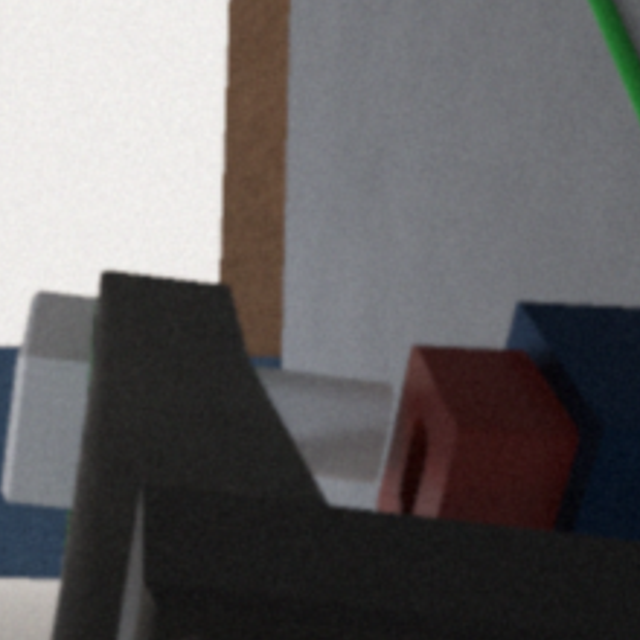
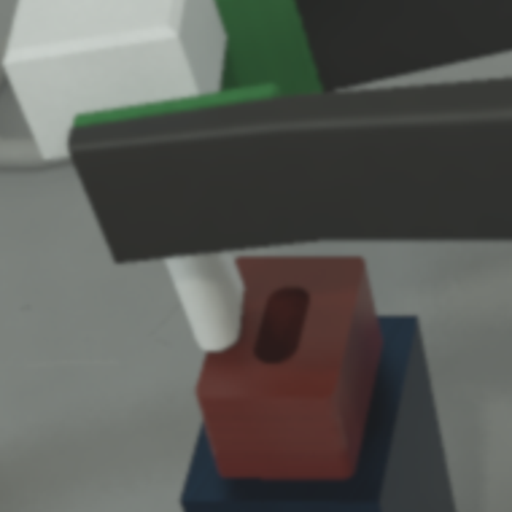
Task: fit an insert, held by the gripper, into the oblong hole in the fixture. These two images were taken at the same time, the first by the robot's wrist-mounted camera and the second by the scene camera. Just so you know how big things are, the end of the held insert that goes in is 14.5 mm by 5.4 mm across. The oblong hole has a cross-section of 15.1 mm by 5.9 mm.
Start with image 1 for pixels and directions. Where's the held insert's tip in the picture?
[381, 433]
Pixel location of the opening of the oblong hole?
[413, 471]
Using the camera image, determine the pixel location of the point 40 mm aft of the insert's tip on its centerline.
[88, 397]
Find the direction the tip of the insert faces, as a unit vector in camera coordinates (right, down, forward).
[0.99, 0.13, 0.04]
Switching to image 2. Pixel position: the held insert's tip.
[221, 314]
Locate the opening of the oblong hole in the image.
[282, 324]
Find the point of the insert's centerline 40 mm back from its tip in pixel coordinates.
[124, 62]
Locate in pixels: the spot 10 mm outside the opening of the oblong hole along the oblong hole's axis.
[267, 268]
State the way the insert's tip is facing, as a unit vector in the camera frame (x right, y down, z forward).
[0.12, 0.69, 0.71]
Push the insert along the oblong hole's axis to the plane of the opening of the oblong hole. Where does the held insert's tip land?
[224, 325]
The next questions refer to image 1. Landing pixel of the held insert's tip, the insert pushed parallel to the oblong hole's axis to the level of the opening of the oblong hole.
[396, 434]
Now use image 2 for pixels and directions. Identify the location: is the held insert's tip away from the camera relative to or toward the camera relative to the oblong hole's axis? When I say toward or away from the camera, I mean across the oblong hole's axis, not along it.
away
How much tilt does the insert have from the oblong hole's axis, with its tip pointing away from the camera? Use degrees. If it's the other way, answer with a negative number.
-4
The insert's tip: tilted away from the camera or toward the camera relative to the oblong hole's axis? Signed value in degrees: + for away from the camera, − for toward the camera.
-4
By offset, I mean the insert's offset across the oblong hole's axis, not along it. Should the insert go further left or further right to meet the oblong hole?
right
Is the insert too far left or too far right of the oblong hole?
left
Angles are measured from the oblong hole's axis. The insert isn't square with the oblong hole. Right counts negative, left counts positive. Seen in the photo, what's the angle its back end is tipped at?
4°
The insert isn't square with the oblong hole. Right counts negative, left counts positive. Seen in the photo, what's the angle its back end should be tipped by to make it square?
-4°
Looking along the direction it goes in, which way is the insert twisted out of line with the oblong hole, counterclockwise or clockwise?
It's twisted 8° counterclockwise out of line.
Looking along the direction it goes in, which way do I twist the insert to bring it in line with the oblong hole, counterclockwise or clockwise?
Twist it 8° clockwise.
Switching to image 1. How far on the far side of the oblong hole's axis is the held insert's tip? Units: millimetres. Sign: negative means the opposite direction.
6.2
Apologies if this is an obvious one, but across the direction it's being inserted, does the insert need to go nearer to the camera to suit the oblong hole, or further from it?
nearer
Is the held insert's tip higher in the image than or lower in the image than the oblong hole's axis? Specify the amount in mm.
higher, 4.6 mm
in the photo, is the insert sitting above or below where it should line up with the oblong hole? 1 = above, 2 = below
1
